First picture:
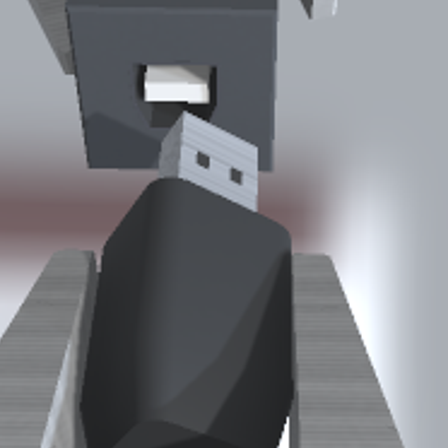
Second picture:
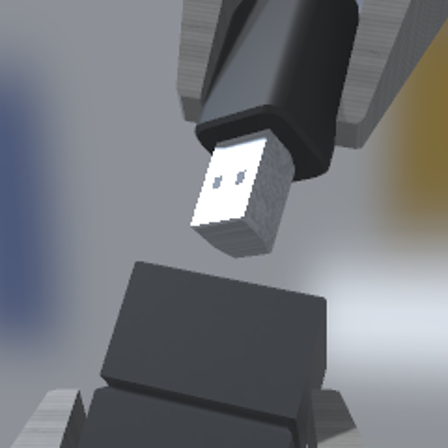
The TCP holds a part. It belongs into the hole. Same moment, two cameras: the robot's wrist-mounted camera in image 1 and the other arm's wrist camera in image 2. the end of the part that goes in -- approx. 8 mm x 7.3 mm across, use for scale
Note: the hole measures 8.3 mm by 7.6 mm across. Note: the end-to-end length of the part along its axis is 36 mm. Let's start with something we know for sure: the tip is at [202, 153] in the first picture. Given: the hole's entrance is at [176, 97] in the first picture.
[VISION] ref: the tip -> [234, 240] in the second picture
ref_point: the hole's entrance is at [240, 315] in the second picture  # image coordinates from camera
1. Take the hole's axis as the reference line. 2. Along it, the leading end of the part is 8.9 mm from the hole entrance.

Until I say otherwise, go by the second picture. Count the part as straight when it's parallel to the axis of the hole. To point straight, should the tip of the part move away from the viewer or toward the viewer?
away

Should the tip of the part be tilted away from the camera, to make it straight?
Yes

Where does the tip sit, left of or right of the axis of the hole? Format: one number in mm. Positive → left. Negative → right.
3.0

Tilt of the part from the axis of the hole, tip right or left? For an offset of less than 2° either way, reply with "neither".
neither

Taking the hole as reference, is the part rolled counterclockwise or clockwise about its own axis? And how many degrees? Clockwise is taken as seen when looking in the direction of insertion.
Clockwise, 32°

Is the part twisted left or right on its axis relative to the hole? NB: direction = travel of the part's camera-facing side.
Left

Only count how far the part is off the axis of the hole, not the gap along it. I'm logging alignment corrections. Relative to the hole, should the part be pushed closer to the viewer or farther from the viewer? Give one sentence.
It should be pushed closer to the viewer.

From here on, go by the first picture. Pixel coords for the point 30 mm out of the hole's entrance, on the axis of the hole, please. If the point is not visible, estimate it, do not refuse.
[153, 311]

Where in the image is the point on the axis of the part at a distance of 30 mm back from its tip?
[185, 408]

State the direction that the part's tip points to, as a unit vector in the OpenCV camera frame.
[0.01, -0.78, 0.63]

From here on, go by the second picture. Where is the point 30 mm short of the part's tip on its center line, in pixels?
[296, 33]

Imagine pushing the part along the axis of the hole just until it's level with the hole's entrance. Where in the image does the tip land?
[214, 310]

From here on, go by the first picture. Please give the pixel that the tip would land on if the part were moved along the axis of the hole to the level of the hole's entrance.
[206, 98]

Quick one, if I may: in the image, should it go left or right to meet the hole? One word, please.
left
